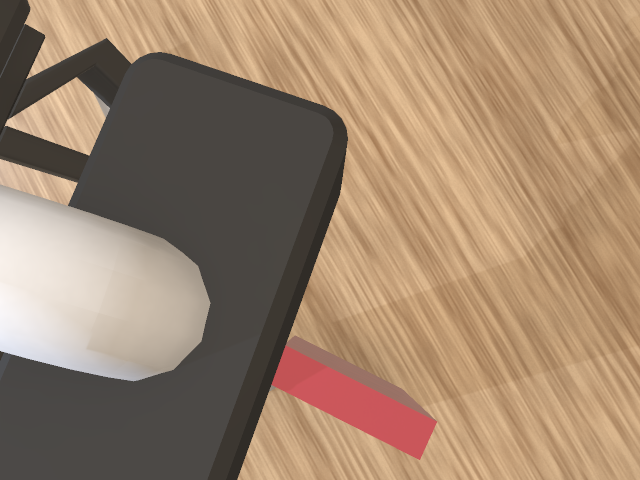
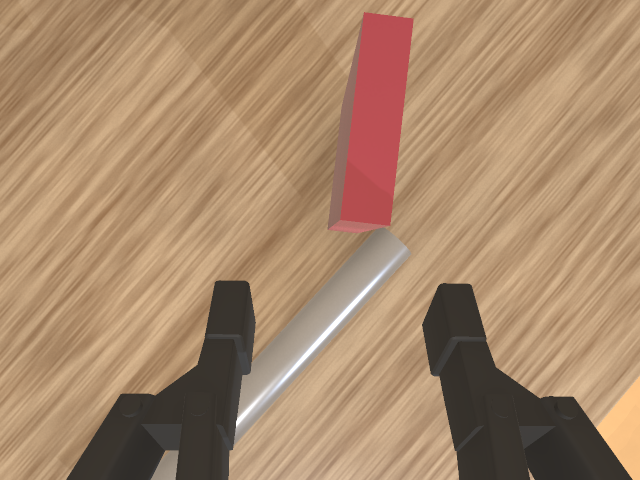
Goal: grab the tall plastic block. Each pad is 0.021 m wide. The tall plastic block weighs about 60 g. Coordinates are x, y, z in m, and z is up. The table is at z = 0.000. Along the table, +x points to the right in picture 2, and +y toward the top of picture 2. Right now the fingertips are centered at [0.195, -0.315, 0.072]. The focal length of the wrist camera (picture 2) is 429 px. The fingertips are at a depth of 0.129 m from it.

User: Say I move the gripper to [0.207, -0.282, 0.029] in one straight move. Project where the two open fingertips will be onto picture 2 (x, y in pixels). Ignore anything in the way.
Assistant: [297, 206] and [429, 208]

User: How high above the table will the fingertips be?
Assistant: 0.029 m

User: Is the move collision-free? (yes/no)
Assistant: yes
